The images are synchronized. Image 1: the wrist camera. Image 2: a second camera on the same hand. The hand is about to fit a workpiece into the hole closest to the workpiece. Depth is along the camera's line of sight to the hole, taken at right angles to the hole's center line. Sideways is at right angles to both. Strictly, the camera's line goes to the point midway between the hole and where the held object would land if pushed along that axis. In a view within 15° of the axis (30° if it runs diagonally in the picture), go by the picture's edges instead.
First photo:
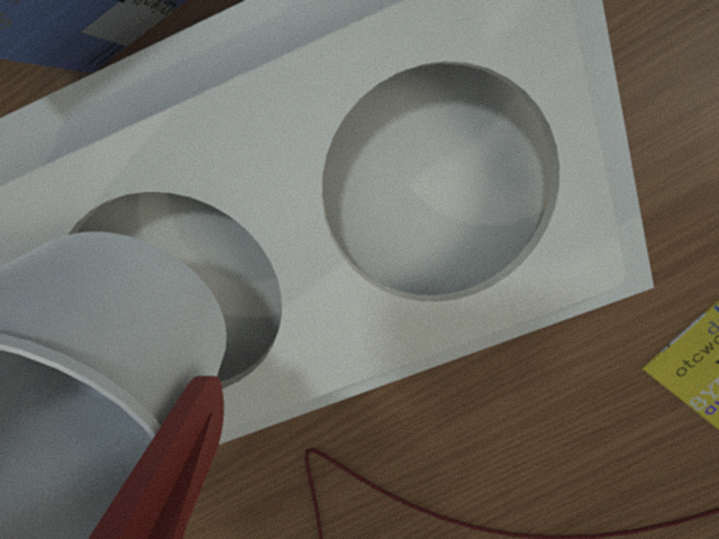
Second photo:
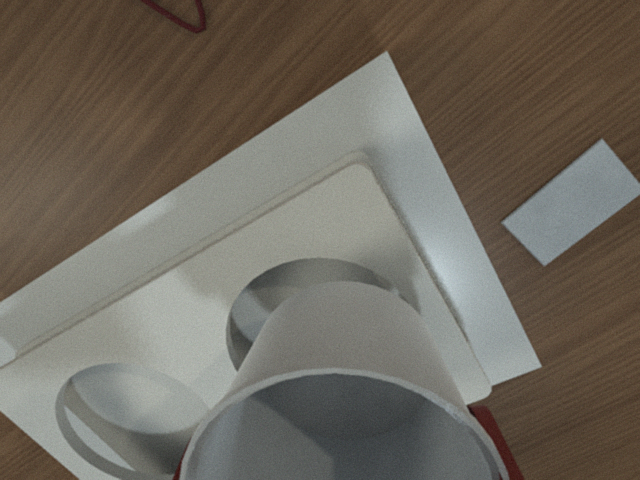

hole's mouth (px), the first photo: (170, 302)
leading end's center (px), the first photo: (122, 327)
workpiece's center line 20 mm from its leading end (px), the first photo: (80, 378)
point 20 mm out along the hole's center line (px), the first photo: (139, 335)
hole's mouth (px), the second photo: (321, 345)
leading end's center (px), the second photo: (345, 365)
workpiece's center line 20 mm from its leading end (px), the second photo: (343, 413)
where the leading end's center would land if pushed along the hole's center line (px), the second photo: (345, 339)
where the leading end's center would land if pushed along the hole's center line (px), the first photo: (143, 307)
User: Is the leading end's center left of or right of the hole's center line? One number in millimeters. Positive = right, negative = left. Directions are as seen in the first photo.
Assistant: -4.5
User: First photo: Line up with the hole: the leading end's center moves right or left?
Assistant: right
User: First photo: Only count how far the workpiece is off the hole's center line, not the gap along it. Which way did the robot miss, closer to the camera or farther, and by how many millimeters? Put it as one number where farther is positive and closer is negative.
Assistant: +6.9 mm
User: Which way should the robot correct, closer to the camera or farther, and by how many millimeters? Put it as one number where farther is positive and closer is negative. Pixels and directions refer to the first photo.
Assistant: -6.9 mm
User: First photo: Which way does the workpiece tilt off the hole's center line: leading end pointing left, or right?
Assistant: left
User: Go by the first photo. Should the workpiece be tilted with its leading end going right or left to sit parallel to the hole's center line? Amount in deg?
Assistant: 5.1° right
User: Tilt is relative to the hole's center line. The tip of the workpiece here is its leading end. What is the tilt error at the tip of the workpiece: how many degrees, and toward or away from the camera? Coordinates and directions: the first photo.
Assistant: 4.5° toward the camera
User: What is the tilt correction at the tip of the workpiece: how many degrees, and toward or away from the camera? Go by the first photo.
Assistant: 4.5° away from the camera
